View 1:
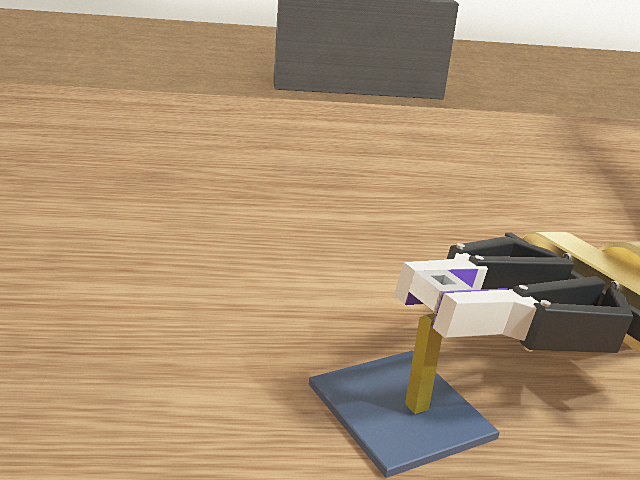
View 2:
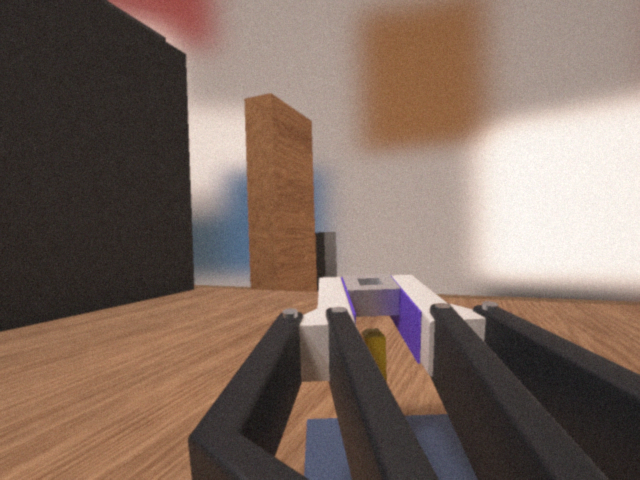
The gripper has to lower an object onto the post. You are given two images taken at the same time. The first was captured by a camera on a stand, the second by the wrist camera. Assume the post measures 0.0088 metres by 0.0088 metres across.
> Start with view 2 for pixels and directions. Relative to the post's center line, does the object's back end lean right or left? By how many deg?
right, 2 deg

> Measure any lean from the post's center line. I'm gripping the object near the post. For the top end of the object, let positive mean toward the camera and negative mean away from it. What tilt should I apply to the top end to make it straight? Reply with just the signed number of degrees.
-9

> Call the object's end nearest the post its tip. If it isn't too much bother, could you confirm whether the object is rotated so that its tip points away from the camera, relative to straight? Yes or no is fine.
Yes

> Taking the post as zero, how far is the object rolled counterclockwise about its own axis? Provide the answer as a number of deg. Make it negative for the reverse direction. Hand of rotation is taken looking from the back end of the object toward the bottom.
1

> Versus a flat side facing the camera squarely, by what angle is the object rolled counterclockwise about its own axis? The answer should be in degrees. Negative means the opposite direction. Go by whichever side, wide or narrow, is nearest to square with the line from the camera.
10

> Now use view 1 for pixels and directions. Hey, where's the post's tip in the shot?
[432, 316]

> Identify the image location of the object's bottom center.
[437, 300]

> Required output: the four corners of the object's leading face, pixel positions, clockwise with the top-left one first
[407, 291], [440, 289], [466, 309], [434, 312]

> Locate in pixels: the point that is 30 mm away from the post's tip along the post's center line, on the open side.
[442, 262]

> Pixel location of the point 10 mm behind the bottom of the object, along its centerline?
[443, 282]

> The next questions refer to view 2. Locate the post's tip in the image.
[373, 329]

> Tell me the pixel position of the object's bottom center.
[369, 306]

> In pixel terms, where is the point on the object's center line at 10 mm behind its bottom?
[369, 284]

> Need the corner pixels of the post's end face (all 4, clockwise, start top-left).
[366, 328], [377, 328], [380, 331], [368, 331]

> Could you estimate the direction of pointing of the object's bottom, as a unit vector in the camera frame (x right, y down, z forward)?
[0.02, 0.98, 0.18]

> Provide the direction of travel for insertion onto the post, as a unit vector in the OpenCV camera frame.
[0.03, 1.00, 0.02]

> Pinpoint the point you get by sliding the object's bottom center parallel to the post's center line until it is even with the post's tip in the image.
[370, 329]

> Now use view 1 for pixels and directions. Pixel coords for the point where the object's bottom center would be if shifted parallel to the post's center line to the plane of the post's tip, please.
[434, 317]
